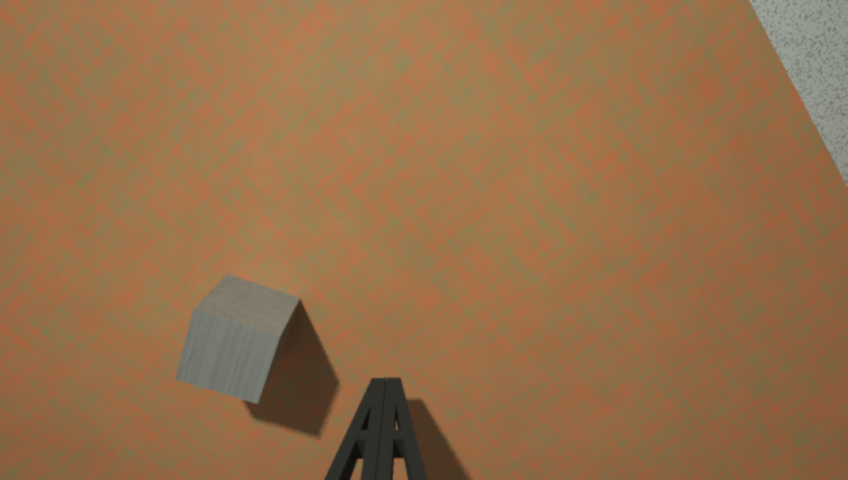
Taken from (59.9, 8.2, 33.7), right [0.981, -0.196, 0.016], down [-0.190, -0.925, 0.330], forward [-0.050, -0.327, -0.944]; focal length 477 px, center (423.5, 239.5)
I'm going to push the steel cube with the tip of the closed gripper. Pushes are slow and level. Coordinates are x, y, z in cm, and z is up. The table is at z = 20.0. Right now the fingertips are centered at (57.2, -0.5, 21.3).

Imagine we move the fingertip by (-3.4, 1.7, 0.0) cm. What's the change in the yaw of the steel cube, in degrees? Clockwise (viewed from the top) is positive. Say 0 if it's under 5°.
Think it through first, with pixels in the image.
The push goes from (386, 383) to (264, 357).
In the image, it goes mostly left.
The center of mass is at (241, 336).
The push's line passes below the center of mass.
Pushing left, below the center of mass, turns it clockwise.
Answer: 17

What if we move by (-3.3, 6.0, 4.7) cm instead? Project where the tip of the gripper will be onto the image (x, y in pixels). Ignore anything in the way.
(114, 302)
